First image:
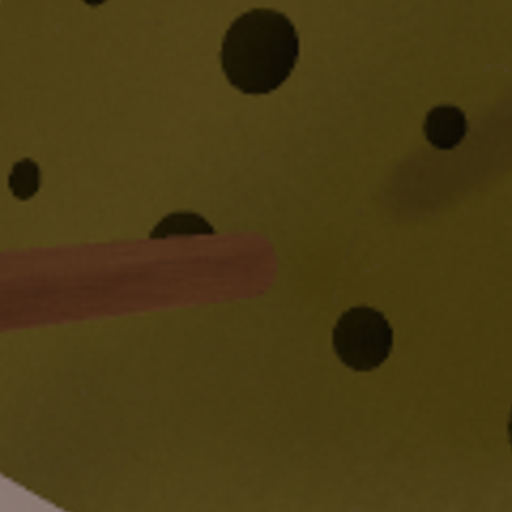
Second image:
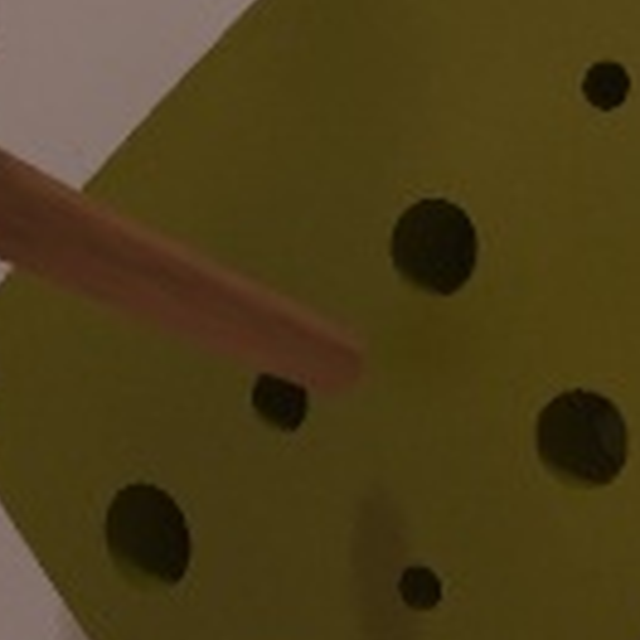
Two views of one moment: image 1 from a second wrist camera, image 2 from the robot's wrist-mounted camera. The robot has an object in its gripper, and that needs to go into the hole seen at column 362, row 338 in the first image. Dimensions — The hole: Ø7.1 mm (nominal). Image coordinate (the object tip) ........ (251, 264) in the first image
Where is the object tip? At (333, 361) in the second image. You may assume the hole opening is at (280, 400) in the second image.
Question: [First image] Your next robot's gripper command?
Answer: Tilt the object's tail end 4.7° up in the image and 13.0° towards the camera, pivoting on its leading end. Shift the object 7.9 mm down in the image and 9.4 mm towards the camera. Then push it straight in.
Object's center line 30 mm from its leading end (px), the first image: (43, 286)
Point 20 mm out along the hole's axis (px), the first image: (284, 343)
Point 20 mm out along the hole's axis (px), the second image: (175, 414)
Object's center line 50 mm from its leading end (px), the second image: (36, 223)
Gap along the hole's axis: 8.2 mm
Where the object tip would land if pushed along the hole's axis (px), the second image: (371, 356)
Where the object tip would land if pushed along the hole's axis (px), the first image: (284, 266)
